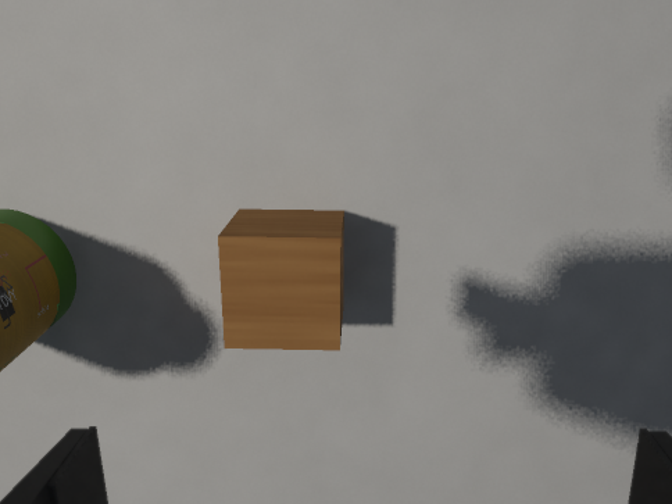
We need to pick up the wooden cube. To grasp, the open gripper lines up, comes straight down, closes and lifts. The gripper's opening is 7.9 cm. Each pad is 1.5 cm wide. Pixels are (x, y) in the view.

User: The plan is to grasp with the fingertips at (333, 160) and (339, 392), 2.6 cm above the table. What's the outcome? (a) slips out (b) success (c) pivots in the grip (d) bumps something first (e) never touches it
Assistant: b
